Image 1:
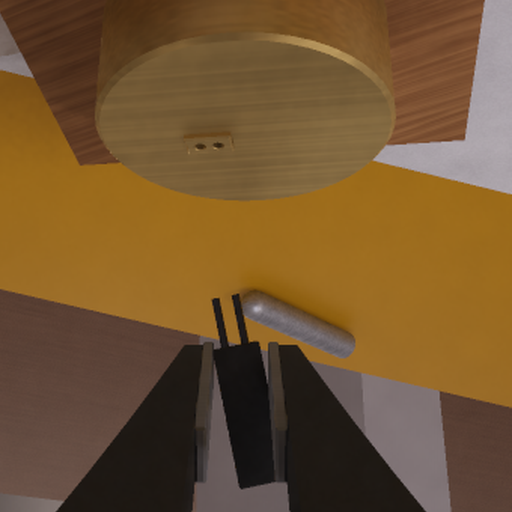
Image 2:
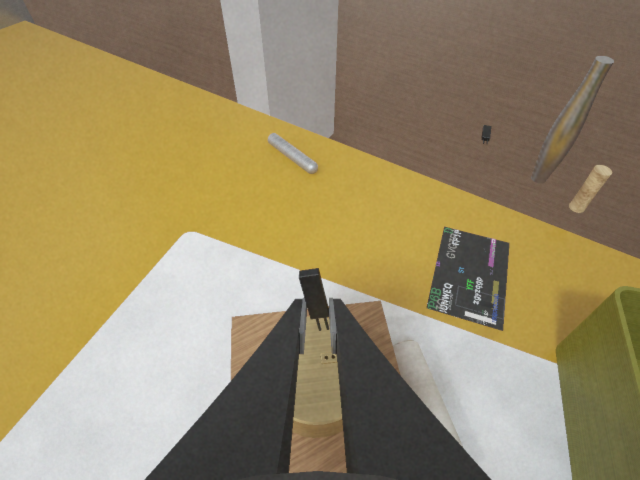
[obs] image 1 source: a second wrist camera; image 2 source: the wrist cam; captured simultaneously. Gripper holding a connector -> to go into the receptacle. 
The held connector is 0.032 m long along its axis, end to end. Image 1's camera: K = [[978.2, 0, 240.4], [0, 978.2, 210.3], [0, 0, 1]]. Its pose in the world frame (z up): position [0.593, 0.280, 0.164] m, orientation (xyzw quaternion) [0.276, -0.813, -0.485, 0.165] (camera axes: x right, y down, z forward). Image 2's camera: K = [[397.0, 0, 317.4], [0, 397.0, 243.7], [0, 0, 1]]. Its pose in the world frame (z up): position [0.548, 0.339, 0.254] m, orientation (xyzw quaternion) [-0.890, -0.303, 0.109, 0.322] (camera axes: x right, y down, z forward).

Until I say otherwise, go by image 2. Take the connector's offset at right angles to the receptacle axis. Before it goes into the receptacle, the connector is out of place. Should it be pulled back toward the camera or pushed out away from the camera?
Pushed out
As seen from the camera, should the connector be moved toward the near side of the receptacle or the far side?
far
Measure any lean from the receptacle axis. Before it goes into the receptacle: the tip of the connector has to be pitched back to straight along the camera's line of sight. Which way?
Away from the lens
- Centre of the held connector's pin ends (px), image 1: [225, 296]
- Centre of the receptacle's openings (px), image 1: [209, 146]
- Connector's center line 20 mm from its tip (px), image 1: [248, 412]
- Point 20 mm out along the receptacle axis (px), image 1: [207, 241]
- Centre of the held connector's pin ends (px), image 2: [324, 329]
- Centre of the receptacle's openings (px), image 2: [329, 356]
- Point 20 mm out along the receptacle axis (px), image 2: [330, 338]
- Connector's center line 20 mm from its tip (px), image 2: [314, 294]
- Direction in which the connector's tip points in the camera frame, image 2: [0.20, 0.82, 0.53]
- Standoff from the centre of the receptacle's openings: 31 mm
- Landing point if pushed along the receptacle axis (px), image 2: [323, 359]
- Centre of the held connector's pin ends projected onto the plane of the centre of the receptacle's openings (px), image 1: [226, 143]
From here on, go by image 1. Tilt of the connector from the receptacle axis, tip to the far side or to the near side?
Near side
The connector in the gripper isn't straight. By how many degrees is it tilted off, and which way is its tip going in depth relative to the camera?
17°, tip toward the camera
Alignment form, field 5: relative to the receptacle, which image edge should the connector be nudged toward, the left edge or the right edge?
Left edge
